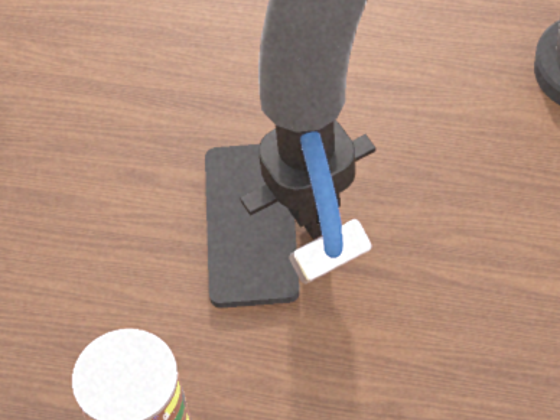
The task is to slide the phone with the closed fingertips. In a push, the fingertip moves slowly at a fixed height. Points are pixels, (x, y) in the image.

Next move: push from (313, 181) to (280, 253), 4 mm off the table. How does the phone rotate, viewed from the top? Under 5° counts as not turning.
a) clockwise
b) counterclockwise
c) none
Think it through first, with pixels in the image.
In the image, it goes mostly down.
The center of mass is at (251, 222).
The push's line passes right of the center of mass.
Pushing down, right of the center of mass, turns it clockwise.
Answer: a
